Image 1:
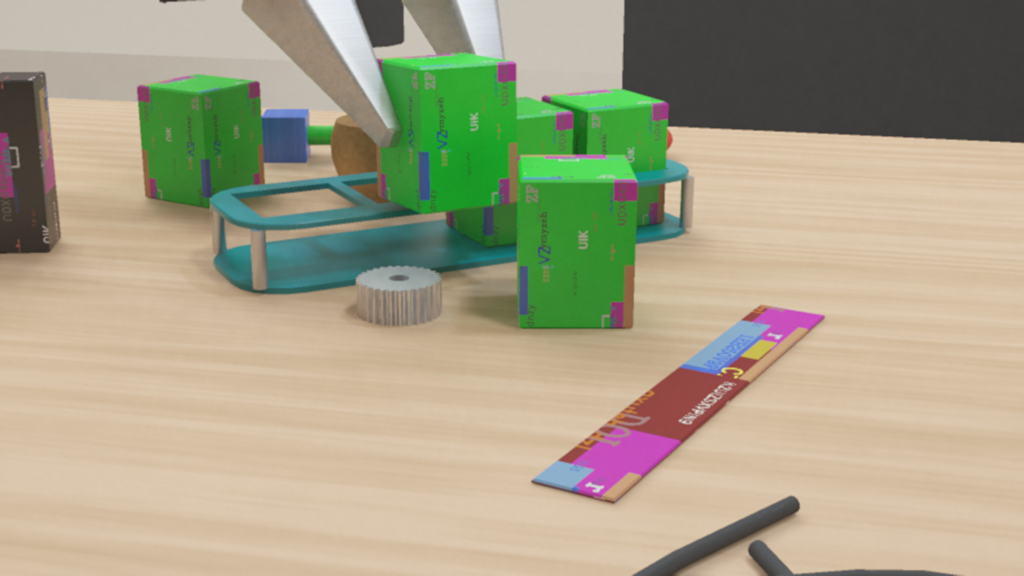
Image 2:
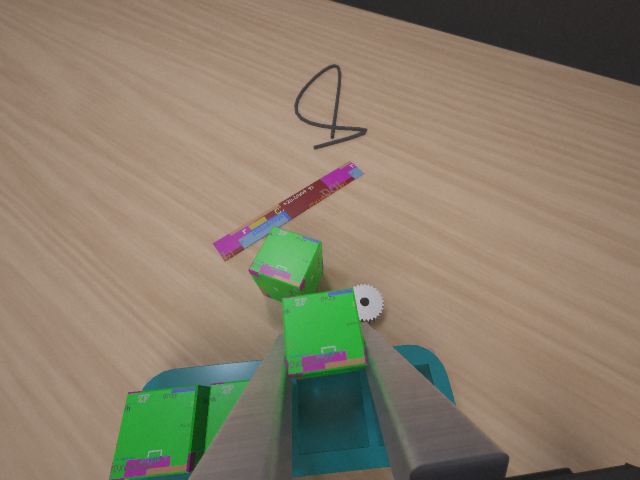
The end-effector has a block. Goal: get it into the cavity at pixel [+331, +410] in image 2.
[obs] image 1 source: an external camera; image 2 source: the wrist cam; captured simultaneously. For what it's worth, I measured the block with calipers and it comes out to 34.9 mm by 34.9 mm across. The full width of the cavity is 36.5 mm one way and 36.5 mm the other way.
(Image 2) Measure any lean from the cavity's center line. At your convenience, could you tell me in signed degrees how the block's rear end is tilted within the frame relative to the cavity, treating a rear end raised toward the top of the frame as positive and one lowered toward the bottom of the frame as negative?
-3°
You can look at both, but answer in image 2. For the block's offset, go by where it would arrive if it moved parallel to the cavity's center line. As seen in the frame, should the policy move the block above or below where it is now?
Below
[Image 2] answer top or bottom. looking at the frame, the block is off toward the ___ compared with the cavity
top
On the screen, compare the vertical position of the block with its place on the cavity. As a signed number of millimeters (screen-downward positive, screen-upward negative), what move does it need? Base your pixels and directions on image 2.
+35 mm
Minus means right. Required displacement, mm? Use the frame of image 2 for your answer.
-3 mm
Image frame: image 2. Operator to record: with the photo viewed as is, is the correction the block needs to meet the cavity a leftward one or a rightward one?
Rightward
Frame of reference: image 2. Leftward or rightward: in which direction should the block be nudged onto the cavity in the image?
Rightward
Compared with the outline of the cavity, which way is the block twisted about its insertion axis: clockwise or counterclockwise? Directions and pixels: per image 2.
It's twisted counterclockwise.
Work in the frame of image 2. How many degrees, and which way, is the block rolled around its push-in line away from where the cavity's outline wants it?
2° counterclockwise.
